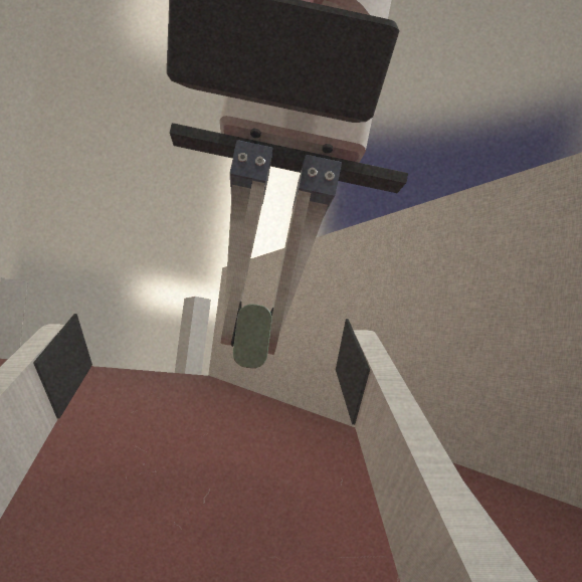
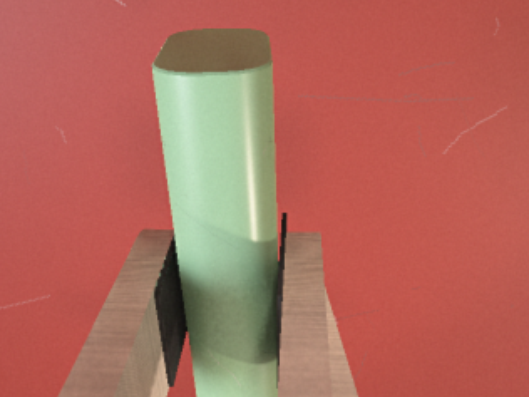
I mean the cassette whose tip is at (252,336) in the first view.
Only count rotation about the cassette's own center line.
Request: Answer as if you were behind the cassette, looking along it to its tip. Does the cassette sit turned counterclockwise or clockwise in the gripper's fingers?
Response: clockwise
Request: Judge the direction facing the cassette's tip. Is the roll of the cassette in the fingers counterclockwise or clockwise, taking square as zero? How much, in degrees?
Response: counterclockwise, 4.4°
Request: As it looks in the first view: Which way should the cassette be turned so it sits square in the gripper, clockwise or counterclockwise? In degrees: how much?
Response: clockwise, 4.4°
